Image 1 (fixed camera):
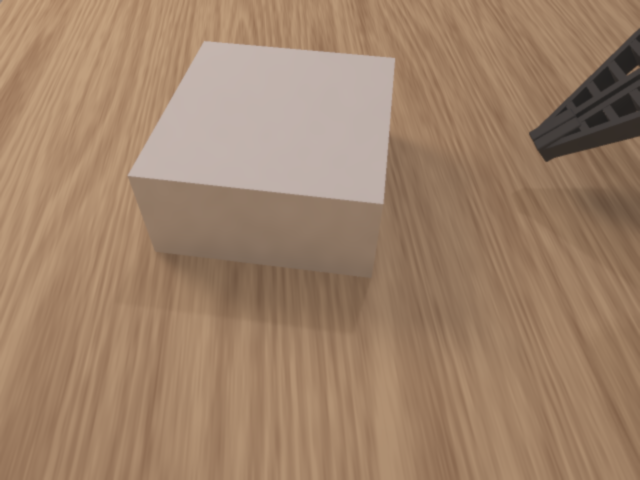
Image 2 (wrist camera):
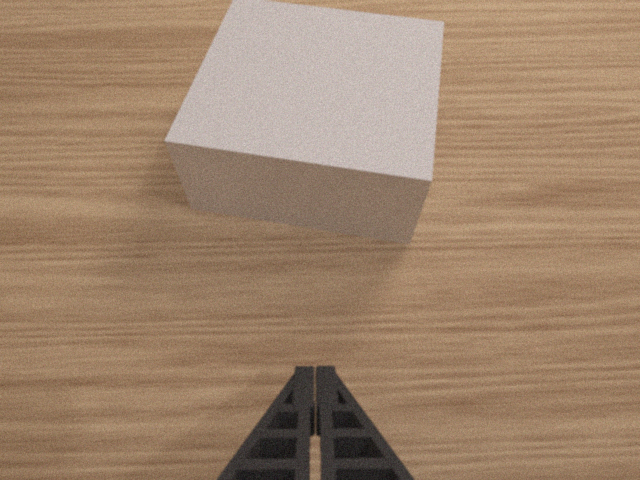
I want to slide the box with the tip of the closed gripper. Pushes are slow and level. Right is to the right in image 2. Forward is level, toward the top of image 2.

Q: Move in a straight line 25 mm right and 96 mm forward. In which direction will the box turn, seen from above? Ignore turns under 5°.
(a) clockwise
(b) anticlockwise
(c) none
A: b

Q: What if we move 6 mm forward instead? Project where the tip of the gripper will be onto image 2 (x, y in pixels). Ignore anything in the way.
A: (315, 358)

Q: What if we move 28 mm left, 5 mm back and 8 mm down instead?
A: (218, 406)

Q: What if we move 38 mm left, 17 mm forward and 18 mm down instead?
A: (199, 342)

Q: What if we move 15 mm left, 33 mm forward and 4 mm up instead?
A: (265, 266)
